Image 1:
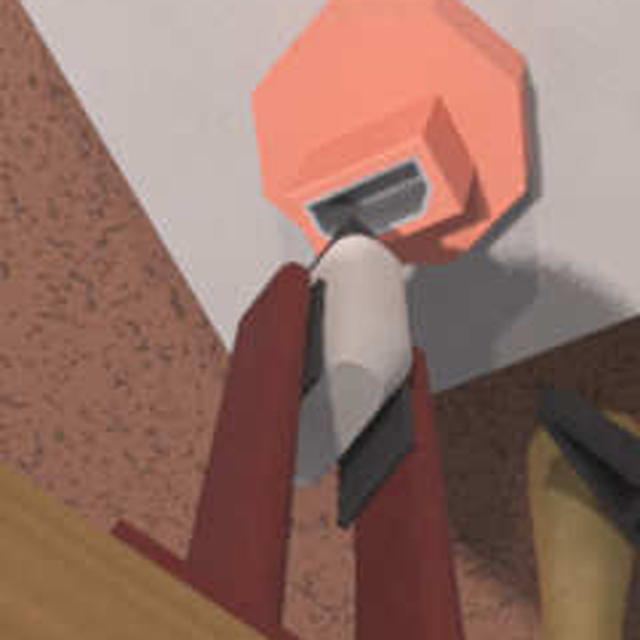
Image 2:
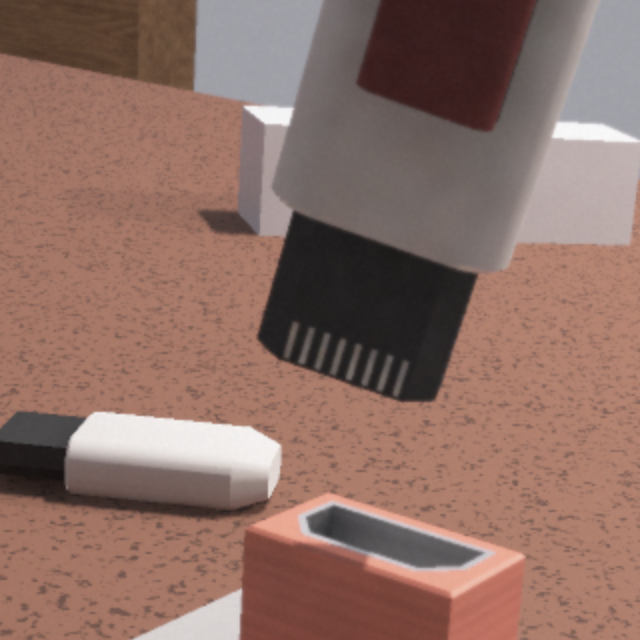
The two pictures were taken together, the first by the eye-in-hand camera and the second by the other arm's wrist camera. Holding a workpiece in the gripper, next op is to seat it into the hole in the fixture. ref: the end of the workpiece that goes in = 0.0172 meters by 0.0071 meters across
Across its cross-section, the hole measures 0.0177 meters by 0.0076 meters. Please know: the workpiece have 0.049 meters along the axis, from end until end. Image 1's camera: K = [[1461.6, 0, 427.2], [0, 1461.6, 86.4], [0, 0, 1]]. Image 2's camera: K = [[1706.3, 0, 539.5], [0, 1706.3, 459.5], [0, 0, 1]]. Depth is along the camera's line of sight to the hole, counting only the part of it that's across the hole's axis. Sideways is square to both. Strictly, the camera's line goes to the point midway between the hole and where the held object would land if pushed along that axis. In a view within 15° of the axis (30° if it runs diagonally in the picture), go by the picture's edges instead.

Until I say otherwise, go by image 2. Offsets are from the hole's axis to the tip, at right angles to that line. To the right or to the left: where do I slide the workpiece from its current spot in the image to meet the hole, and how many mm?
To the right, 4.8 mm
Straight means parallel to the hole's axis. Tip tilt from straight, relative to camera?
5° away from the camera.
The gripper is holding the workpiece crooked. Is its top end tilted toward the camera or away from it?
toward
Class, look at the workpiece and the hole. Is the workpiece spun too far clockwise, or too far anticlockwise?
anticlockwise
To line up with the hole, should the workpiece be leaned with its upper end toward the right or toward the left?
Its upper end should be leaned toward the left.
